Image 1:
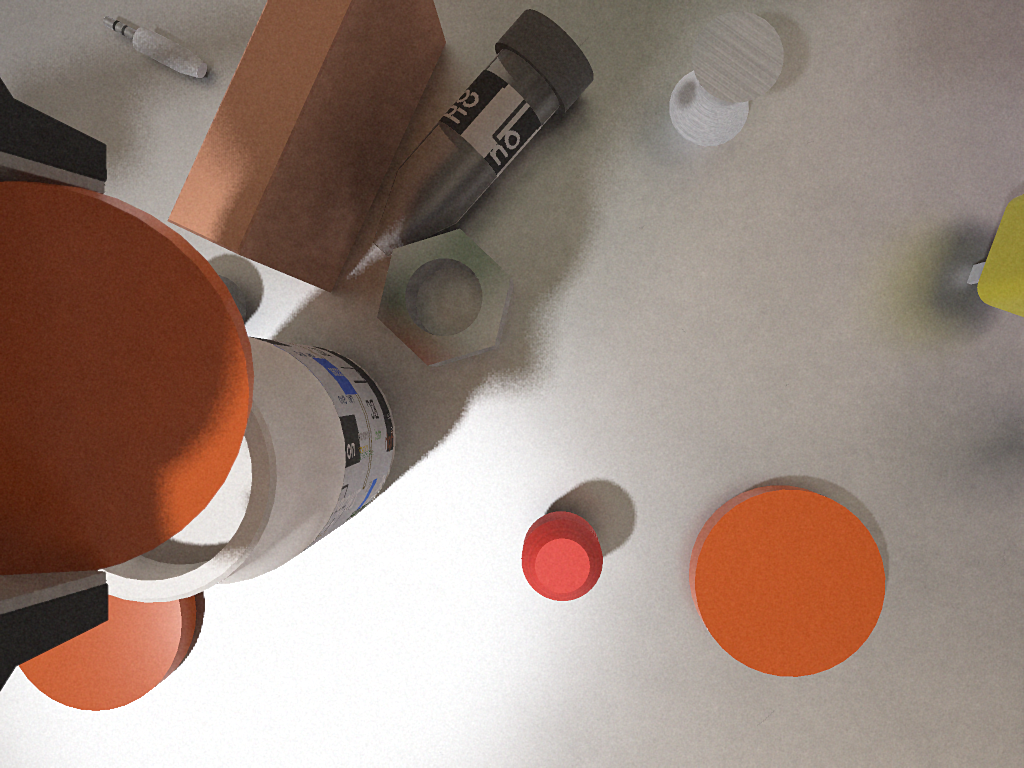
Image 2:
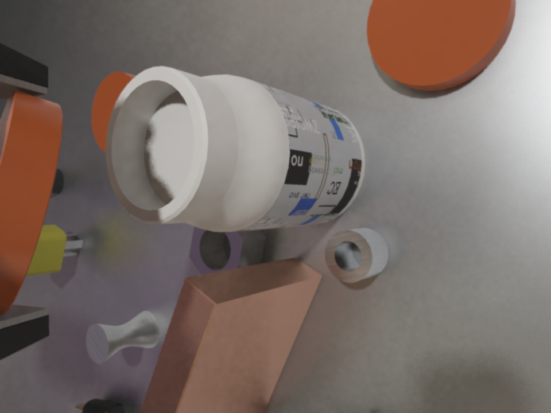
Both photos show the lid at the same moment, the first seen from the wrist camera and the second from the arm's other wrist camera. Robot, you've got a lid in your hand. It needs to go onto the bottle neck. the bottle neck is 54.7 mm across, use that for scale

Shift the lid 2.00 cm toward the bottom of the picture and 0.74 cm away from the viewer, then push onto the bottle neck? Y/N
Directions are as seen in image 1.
No. Swing the lid's tail end 15 degrees toward the top of the picture and 15 degrees away from the viewer, pivoting on its leading end. Then make that move, and slide it straight on.
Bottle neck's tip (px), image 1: (147, 474)
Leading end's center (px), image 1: (58, 374)
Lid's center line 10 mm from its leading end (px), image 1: (37, 389)
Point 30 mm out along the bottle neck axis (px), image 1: (58, 495)
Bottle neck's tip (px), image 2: (149, 145)
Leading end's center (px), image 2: (28, 206)
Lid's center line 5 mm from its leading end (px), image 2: (8, 202)
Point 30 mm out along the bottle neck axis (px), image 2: (64, 135)
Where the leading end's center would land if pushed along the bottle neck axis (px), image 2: (140, 205)
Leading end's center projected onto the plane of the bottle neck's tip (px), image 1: (171, 376)
